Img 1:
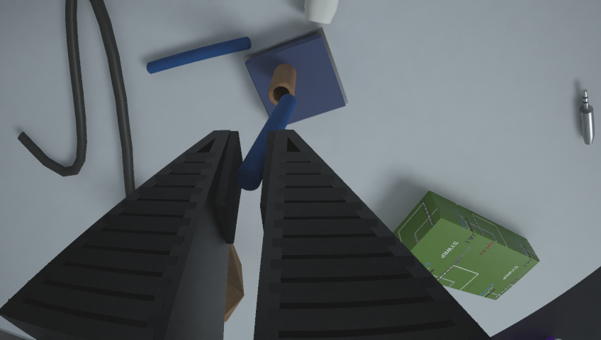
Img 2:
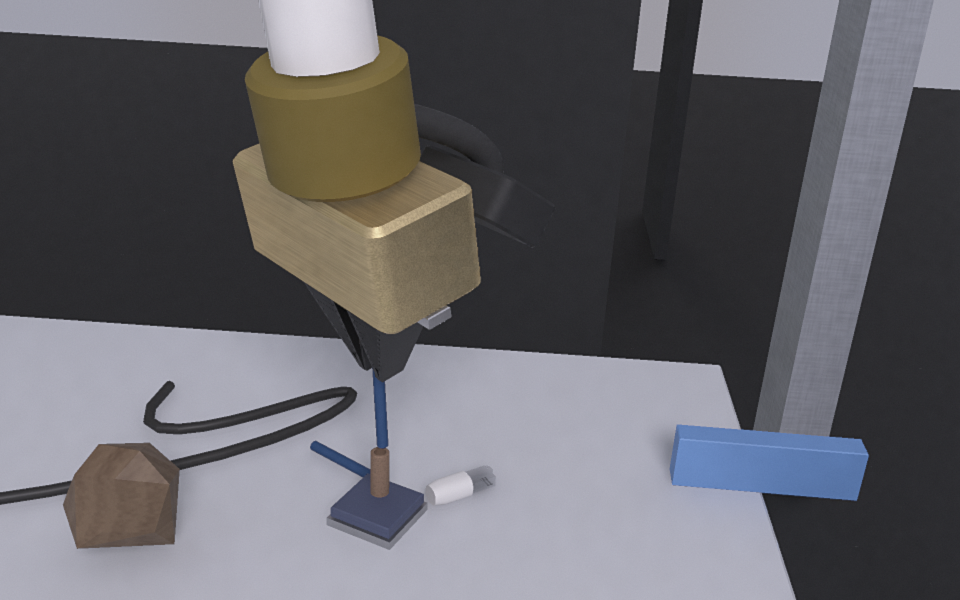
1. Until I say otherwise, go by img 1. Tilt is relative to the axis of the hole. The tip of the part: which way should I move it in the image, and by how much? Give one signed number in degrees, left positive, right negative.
7.9°
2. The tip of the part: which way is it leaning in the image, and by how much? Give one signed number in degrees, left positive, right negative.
-7.9°
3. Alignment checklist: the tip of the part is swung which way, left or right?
right
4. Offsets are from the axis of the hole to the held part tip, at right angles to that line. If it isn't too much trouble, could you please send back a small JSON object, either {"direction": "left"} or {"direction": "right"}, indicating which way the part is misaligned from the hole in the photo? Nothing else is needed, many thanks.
{"direction": "right"}
